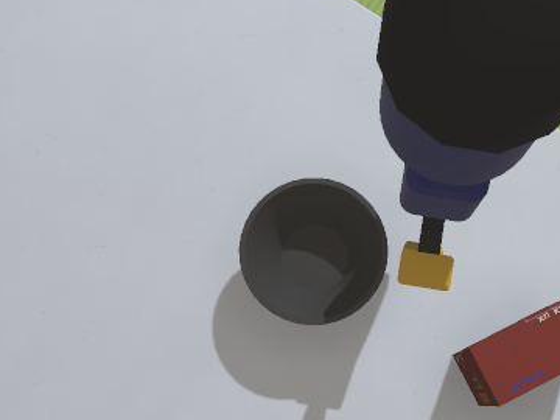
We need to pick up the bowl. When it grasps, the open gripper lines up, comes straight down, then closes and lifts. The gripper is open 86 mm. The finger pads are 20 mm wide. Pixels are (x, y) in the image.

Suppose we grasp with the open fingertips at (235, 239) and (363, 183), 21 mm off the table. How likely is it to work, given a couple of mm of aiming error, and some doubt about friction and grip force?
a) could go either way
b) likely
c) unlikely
a
